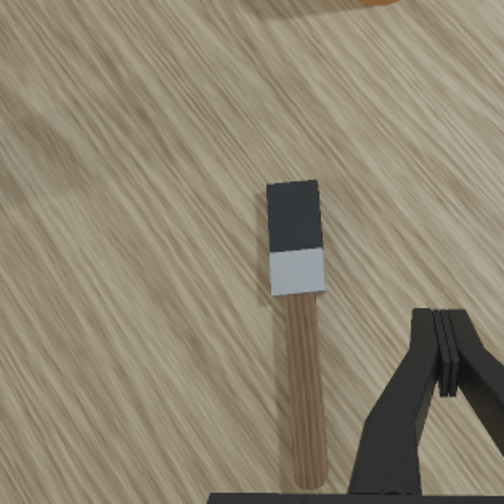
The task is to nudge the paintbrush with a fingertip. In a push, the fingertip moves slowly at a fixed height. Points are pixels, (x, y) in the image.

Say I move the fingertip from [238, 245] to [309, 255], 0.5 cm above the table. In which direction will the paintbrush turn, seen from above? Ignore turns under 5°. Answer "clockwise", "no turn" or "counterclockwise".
clockwise
